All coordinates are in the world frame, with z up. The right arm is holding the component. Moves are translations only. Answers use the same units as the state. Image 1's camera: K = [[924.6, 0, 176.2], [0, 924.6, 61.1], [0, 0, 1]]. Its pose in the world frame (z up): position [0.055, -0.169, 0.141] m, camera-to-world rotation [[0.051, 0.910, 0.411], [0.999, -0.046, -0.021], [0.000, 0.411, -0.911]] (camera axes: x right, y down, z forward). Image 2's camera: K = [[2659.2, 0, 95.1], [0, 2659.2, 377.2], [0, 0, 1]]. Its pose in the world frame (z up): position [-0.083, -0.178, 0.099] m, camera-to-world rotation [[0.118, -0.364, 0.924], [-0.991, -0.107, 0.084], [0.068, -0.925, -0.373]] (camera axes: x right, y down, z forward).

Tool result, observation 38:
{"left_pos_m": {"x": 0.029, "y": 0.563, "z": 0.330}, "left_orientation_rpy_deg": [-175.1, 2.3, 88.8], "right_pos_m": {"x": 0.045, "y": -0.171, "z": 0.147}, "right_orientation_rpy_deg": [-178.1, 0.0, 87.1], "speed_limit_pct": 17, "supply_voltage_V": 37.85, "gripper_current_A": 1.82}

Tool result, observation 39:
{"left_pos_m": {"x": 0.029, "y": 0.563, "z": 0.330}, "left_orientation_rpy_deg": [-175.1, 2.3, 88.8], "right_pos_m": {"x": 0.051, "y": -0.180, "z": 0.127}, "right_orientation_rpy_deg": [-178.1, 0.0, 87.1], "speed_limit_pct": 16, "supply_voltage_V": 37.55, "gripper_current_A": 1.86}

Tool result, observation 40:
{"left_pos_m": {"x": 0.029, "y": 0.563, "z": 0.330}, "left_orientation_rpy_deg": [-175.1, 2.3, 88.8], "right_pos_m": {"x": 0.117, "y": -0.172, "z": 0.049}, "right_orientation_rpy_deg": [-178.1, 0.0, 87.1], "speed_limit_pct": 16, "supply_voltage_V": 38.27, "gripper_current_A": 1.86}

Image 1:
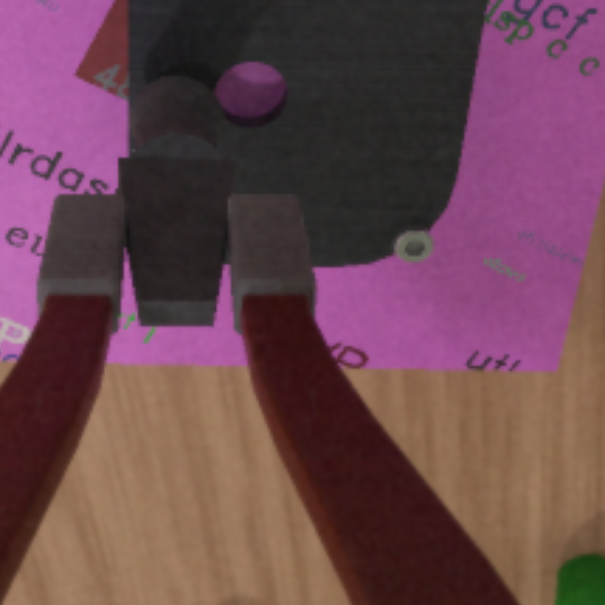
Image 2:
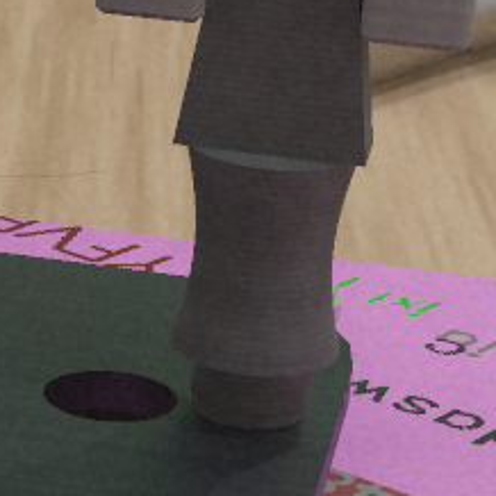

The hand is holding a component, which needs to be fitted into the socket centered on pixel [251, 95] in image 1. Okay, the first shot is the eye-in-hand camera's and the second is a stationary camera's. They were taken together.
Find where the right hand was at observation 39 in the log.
{"x": 0.051, "y": -0.180, "z": 0.127}

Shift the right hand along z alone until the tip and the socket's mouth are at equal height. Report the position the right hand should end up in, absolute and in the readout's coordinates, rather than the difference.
{"x": 0.117, "y": -0.172, "z": 0.049}
